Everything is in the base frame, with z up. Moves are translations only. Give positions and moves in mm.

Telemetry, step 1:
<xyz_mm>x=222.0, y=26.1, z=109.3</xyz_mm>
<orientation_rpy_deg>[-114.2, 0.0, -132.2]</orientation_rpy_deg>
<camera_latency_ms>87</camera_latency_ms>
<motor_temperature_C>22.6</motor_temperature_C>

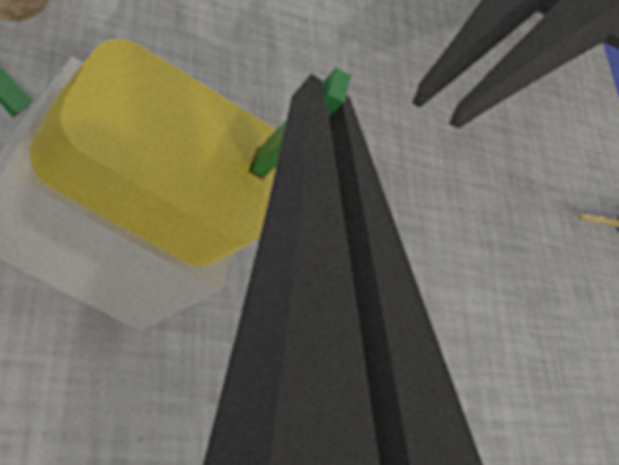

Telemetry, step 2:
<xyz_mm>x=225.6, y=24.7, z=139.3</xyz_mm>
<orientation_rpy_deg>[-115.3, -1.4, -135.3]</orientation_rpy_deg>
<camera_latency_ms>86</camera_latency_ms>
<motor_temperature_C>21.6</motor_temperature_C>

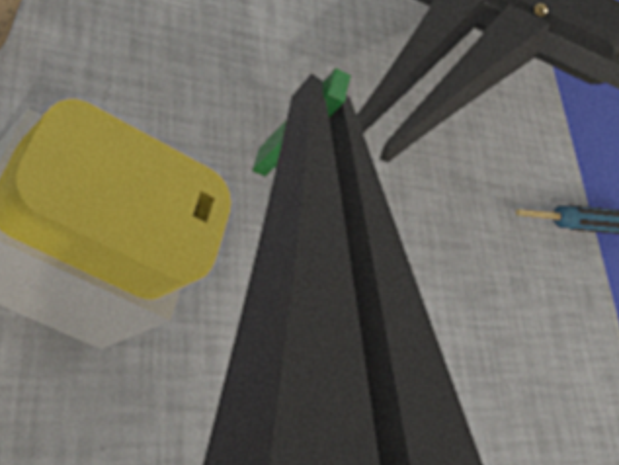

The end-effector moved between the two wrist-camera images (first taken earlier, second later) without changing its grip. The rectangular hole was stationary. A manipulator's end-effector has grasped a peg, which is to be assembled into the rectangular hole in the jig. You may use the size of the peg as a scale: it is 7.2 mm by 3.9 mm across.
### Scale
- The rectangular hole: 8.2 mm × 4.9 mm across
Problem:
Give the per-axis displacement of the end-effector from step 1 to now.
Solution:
x=3.6, y=-1.4, z=30.0
